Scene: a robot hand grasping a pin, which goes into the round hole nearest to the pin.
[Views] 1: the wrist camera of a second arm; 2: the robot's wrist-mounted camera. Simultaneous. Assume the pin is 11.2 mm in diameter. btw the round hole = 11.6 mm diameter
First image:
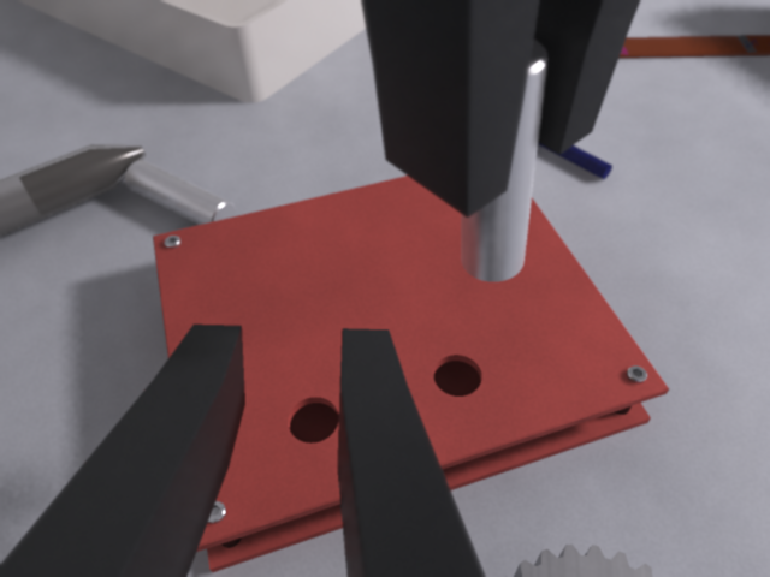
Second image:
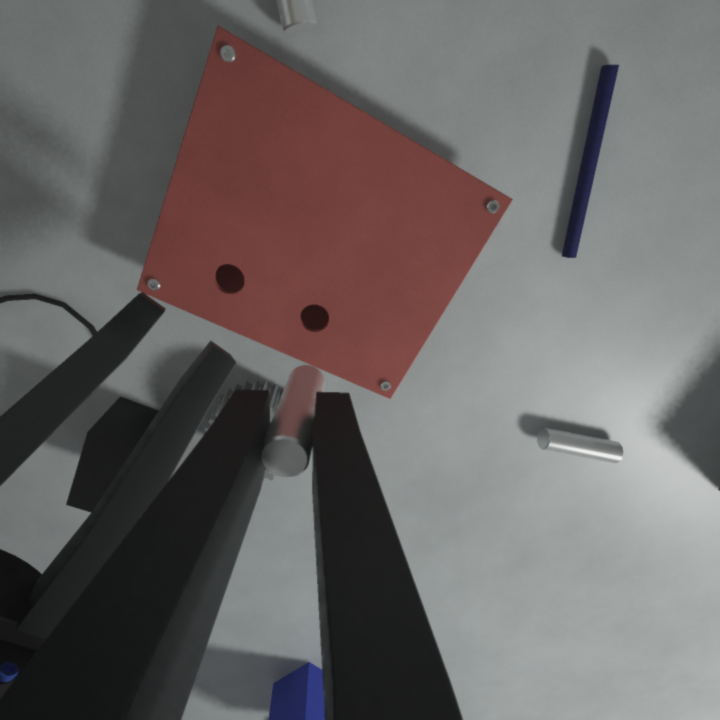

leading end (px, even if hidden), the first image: (492, 260)
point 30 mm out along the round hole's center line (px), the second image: (309, 348)
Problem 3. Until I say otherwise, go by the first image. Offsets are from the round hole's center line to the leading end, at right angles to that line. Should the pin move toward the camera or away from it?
away
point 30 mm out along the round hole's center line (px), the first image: (467, 296)
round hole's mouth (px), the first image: (457, 375)
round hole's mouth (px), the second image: (314, 318)
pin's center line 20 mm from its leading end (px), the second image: (297, 413)
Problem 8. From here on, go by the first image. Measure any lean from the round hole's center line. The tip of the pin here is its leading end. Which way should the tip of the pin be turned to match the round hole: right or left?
Left
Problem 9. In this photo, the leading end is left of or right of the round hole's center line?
right
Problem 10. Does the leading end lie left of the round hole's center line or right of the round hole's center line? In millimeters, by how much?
3.7 mm right
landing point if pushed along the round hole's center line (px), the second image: (314, 329)
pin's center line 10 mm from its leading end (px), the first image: (494, 220)
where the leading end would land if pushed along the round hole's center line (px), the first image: (472, 386)
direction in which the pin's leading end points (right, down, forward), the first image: [0.09, 0.64, 0.76]
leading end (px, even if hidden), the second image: (306, 381)
